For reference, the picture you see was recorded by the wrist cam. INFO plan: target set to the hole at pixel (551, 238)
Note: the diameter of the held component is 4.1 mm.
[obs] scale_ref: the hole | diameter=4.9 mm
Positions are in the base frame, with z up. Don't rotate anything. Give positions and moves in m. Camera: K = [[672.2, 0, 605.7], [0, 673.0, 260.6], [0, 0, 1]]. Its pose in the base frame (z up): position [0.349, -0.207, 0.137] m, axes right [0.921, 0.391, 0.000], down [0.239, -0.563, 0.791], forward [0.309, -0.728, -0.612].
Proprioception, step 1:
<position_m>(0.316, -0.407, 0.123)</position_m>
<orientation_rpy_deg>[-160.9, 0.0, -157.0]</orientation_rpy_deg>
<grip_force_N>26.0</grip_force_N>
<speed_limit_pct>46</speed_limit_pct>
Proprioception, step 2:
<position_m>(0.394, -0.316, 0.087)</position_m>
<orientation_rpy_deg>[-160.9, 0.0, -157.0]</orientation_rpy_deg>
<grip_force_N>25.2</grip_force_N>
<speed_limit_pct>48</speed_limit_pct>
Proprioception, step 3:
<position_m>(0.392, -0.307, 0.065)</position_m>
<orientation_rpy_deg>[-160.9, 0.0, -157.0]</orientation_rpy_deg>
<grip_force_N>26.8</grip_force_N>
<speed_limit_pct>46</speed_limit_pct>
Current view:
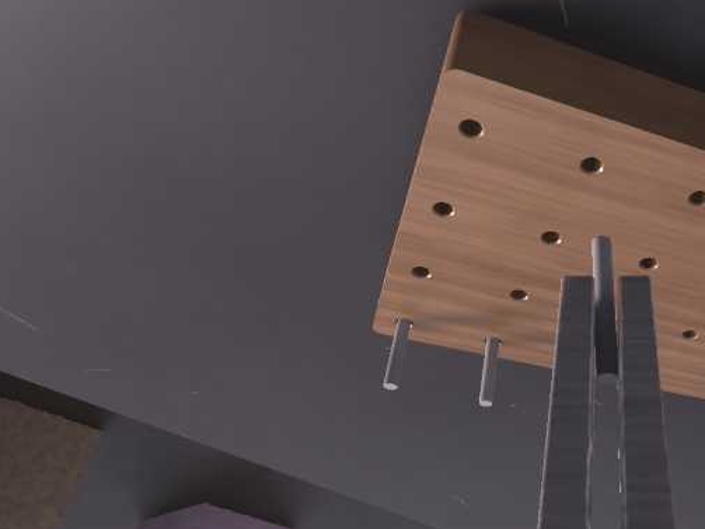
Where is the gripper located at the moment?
(0.392, -0.307, 0.065)

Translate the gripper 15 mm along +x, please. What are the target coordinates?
(0.407, -0.307, 0.065)
